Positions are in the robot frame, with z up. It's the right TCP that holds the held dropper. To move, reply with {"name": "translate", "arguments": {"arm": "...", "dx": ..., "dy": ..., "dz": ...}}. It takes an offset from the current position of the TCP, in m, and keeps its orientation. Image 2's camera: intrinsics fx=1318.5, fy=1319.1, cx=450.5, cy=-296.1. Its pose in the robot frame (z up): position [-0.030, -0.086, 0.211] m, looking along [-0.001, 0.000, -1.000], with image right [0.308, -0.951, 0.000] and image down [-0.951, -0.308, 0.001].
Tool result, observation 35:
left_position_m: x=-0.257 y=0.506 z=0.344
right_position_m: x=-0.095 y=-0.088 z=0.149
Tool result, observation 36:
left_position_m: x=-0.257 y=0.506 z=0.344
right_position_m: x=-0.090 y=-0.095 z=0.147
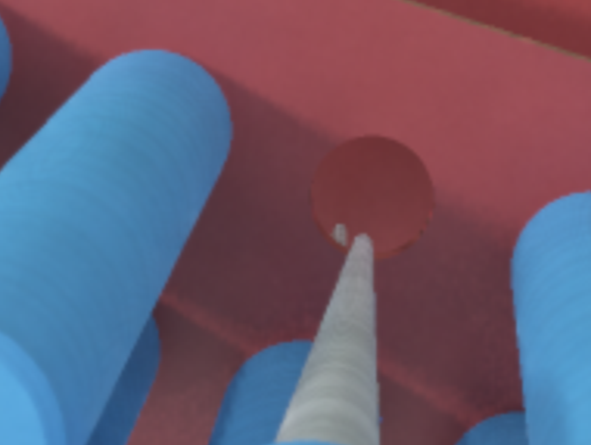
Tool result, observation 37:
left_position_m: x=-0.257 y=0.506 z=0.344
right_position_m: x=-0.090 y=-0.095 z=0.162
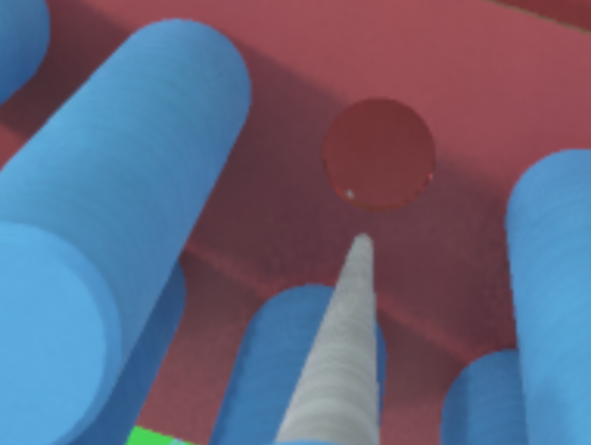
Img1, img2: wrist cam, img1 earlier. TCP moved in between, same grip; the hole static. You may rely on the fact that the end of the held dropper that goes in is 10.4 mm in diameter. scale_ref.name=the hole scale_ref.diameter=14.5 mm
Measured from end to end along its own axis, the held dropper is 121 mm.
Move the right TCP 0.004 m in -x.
{"name": "translate", "arguments": {"arm": "right", "dx": -0.004, "dy": 0.000, "dz": 0.000}}
